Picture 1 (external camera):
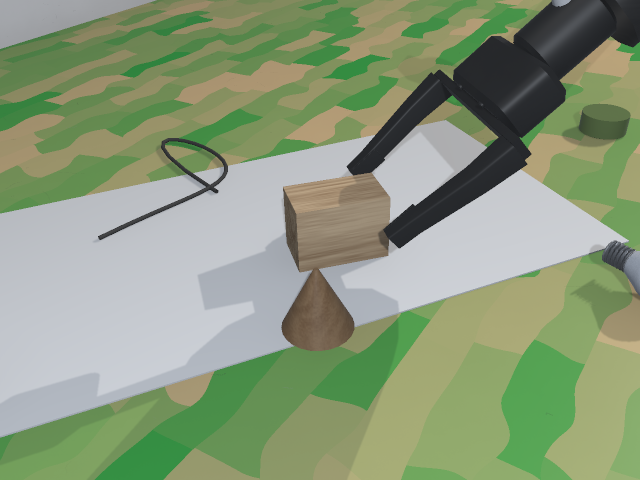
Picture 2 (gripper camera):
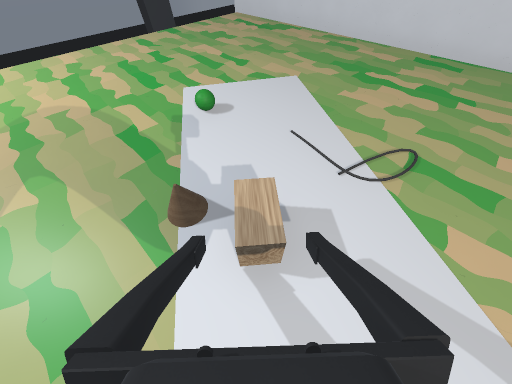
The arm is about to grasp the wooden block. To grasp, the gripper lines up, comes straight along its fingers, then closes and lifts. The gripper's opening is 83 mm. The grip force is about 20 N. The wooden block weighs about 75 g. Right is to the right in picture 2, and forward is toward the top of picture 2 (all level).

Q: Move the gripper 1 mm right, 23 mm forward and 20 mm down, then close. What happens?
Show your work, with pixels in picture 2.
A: Open fingertips: [215, 228] and [299, 225]
Their height above the table: 16 mm
Way in: clear.
The fingers overlap it by 45 mm from their tips.
Width at the pads: 39 mm
Once gripped, the pads press on it head-on.
Weight: about 75 g
Center of mass: [257, 221]
The pads can hold that.
Answer: It's held firmly, and lifts cleanly.

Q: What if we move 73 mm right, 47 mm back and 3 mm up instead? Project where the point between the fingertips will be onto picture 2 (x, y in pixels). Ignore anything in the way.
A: [365, 306]

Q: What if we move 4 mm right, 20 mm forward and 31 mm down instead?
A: [259, 235]

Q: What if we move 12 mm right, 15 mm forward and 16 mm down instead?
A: [268, 233]

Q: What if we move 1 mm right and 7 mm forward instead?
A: [257, 233]

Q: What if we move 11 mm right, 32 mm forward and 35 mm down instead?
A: [266, 225]

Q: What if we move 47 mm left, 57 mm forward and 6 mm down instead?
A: [210, 191]
